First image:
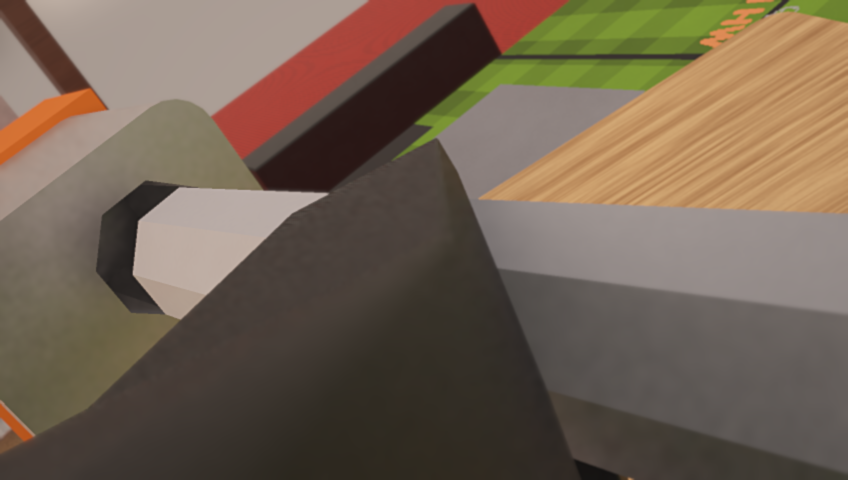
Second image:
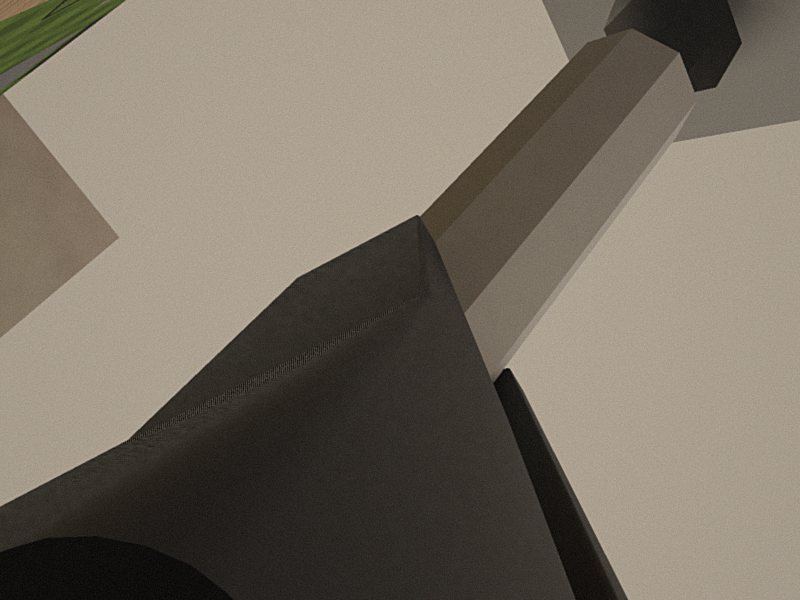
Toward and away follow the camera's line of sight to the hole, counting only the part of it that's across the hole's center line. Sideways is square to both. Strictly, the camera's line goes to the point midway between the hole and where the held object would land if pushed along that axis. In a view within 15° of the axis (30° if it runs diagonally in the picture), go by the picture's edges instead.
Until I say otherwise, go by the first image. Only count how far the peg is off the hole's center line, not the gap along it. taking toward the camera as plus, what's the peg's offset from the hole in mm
+1 mm
